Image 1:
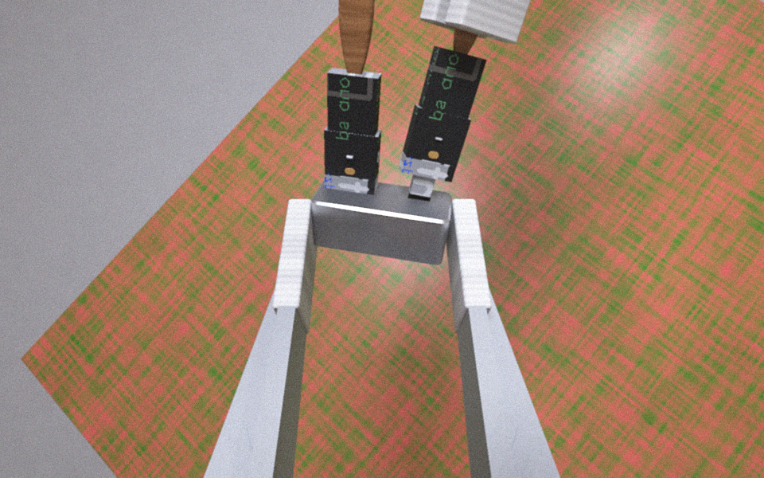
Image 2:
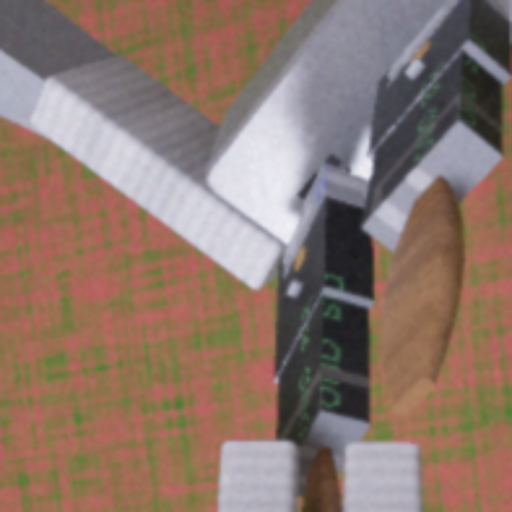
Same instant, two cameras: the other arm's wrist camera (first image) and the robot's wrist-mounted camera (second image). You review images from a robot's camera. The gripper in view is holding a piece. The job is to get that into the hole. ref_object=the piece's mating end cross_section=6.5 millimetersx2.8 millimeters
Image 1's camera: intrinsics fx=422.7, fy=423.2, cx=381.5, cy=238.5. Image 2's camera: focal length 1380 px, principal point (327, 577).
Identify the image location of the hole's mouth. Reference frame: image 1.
(419, 197)
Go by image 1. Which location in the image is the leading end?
(419, 193)
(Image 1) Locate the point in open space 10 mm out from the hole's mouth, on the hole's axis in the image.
(423, 167)
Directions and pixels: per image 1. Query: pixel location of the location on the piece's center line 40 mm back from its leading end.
(459, 55)
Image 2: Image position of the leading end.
(324, 185)
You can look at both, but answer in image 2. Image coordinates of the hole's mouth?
(324, 182)
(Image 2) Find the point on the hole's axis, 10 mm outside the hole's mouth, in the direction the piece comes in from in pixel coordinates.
(315, 223)
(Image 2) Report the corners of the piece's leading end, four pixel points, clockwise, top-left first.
(323, 161), (345, 169), (325, 209), (303, 202)
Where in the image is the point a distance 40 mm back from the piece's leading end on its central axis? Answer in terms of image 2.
(320, 452)
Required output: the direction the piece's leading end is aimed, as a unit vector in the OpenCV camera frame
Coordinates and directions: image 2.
[0.01, -0.83, 0.55]
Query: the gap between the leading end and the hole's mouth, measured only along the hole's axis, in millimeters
1.1 mm
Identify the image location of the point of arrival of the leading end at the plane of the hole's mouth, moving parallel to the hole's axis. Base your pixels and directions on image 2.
(325, 181)
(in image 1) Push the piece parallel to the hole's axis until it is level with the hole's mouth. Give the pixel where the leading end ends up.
(418, 197)
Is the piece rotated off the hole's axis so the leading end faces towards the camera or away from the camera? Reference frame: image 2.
towards
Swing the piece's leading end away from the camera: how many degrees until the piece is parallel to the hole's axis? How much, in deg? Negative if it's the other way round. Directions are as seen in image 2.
12.6
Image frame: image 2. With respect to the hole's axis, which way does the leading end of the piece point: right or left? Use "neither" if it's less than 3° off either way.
left
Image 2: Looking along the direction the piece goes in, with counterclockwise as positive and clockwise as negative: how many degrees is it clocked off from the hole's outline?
15.7°
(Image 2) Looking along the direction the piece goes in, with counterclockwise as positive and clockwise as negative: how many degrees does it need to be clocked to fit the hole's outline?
-15.7°
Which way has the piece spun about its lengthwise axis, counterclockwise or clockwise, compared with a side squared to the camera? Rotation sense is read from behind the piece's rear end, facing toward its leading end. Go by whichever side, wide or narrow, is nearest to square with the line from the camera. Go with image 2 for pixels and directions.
clockwise
